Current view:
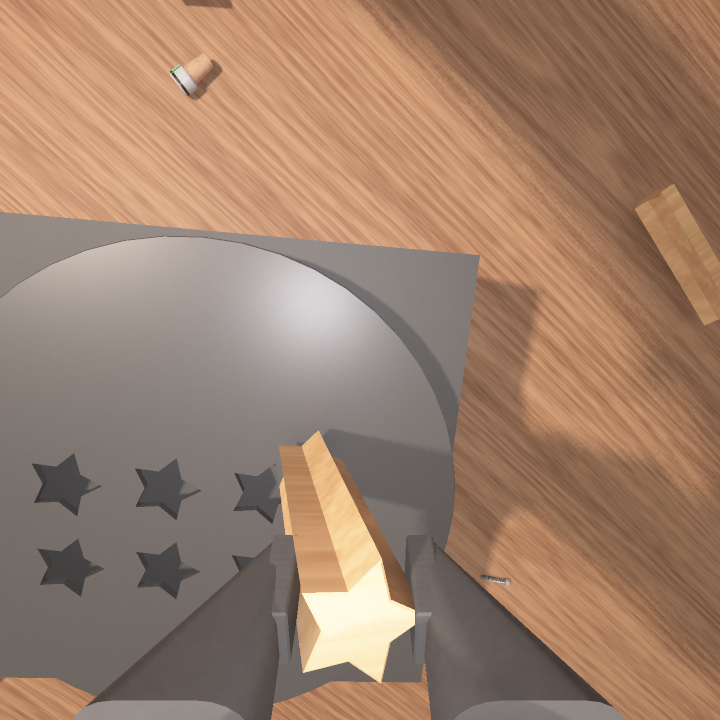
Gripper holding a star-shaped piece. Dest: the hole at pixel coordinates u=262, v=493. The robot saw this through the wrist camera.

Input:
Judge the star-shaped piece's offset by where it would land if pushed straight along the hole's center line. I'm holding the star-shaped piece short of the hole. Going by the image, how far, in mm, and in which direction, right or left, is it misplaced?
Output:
17.6 mm, right
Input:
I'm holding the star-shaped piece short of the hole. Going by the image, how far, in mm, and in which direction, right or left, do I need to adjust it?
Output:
17.6 mm, left
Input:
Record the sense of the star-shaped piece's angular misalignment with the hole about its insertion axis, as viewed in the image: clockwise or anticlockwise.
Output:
anticlockwise
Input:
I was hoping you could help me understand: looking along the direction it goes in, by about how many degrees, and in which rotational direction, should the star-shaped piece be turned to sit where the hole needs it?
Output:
4° clockwise
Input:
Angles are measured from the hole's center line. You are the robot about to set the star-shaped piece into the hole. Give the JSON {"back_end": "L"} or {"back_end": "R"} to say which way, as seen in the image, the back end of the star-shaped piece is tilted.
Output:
{"back_end": "R"}
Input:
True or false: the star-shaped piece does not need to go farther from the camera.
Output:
False
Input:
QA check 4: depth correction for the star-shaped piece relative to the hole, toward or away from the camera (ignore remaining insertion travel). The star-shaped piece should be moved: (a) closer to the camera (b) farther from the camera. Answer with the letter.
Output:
b
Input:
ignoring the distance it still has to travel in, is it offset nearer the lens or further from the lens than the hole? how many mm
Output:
nearer the lens, 23.3 mm
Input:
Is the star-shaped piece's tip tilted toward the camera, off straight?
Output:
No.
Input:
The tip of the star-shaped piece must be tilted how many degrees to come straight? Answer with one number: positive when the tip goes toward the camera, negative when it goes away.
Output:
+8°
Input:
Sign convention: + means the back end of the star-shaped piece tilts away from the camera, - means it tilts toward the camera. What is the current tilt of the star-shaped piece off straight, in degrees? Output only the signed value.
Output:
-8
